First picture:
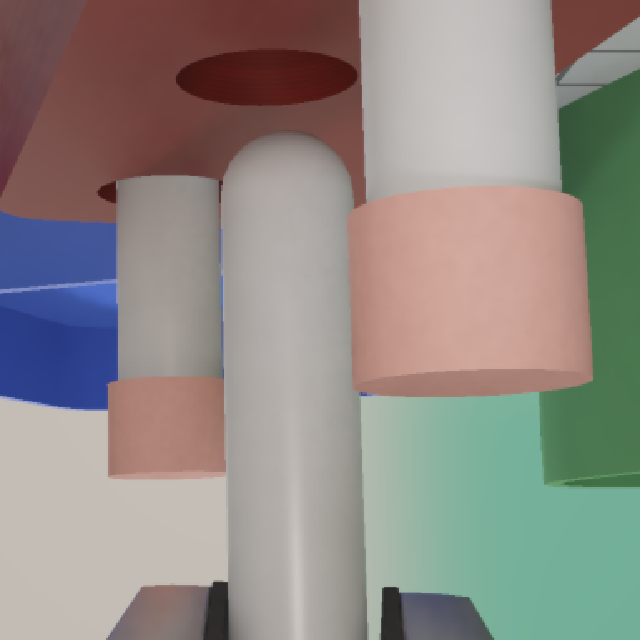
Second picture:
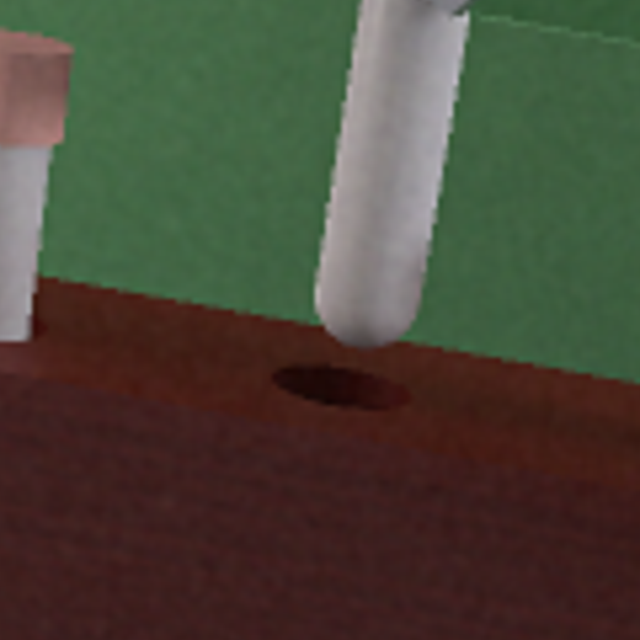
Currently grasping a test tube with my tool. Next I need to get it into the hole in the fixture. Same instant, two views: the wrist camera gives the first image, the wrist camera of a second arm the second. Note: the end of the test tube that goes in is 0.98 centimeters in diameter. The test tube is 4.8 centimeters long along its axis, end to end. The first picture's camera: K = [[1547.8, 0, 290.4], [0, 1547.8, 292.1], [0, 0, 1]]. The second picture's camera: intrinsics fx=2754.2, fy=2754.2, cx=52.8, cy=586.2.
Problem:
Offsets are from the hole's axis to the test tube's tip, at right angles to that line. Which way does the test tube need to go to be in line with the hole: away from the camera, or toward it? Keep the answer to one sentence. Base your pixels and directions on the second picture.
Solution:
It needs to go toward the camera.
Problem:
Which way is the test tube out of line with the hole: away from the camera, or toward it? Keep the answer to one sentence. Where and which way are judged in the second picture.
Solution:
It is out of line away from the camera.
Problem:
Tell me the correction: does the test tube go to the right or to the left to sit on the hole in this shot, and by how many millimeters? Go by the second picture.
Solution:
To the left, 0.9 millimeters
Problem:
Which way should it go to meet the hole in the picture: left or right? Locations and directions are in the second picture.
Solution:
Left
